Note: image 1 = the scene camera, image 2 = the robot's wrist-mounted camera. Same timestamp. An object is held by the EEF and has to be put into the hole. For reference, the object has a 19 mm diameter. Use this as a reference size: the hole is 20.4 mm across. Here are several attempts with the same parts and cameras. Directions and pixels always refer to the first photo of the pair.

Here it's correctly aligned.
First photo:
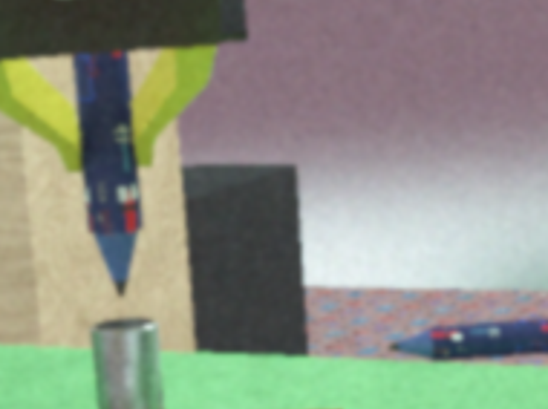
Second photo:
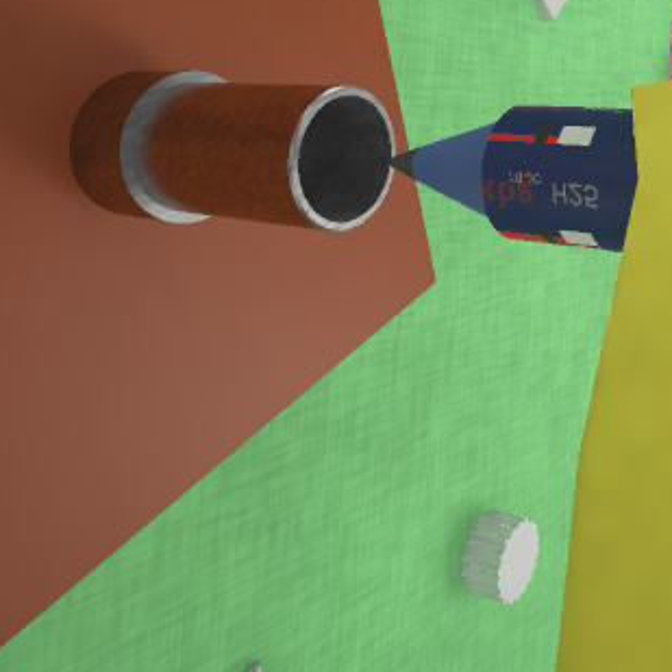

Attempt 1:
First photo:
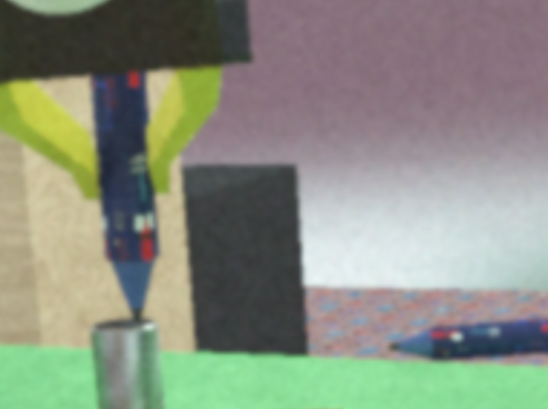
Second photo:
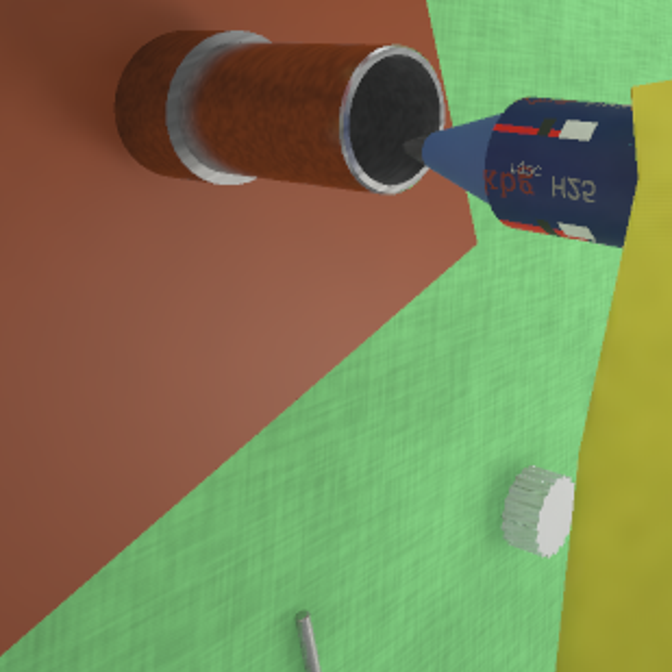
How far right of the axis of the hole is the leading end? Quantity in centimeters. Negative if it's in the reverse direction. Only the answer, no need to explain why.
0.48
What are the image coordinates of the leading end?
[137, 322]
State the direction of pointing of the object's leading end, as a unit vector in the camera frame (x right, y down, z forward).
[0.06, 0.96, 0.28]
